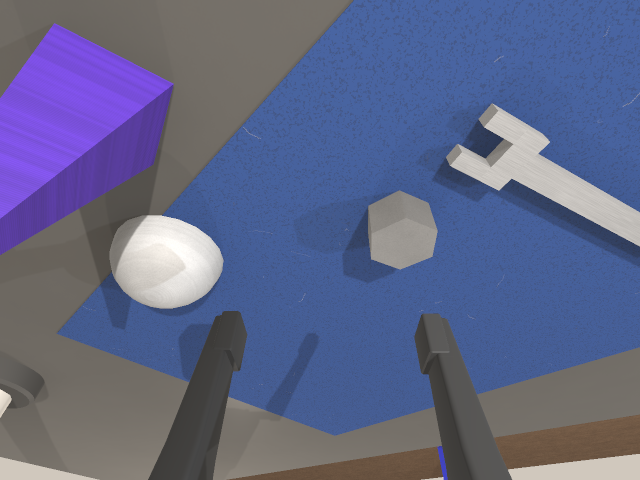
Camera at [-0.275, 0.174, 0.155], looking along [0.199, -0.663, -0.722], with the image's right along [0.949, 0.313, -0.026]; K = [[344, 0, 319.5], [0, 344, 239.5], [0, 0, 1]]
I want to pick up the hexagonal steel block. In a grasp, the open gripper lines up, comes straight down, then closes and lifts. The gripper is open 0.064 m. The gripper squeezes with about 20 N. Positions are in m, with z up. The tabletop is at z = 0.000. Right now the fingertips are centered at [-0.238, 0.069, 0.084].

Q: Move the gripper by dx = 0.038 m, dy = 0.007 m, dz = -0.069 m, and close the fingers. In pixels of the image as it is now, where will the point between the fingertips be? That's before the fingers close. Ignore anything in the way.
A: [403, 216]

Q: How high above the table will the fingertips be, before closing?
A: 0.015 m

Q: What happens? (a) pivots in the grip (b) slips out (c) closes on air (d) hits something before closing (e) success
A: e

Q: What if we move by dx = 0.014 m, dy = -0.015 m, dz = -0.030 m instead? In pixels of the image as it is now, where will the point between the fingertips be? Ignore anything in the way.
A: [348, 291]

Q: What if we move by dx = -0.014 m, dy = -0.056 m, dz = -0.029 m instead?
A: [270, 325]

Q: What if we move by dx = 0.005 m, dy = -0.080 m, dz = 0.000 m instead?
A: [287, 404]

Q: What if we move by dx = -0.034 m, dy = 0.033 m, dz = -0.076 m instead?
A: [284, 122]
